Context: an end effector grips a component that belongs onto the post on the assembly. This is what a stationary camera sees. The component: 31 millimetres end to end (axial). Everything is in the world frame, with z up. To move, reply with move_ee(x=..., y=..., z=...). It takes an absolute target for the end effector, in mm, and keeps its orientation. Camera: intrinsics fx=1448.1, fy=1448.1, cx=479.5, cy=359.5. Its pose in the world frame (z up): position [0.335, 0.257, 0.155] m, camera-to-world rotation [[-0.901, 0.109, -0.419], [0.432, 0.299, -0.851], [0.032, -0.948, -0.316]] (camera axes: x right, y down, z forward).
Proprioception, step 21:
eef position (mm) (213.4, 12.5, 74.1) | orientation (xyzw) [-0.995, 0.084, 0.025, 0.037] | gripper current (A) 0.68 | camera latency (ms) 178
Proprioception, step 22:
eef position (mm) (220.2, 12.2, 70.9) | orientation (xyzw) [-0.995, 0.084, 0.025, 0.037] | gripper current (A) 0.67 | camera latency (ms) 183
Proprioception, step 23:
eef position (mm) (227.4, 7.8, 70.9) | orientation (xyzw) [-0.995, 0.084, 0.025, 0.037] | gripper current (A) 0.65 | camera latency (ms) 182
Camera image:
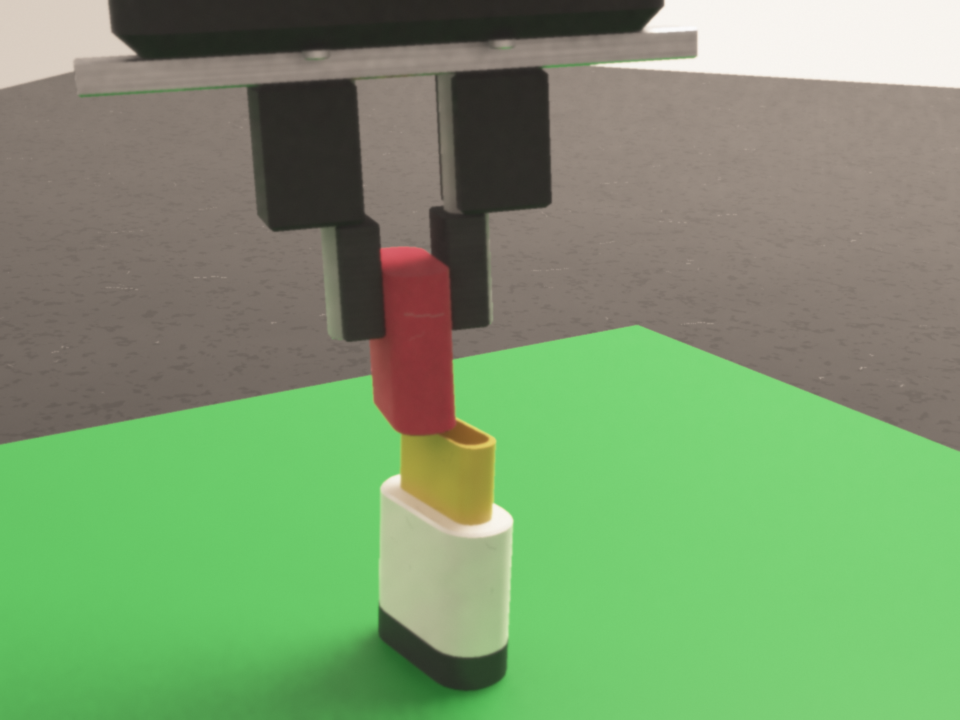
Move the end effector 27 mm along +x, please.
move_ee(x=254.4, y=7.8, z=70.9)
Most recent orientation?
[-0.995, 0.084, 0.025, 0.037]
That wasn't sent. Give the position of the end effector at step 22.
(220.2, 12.2, 70.9)
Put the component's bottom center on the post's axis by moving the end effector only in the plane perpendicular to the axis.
move_ee(x=222.4, y=13.4, z=70.9)
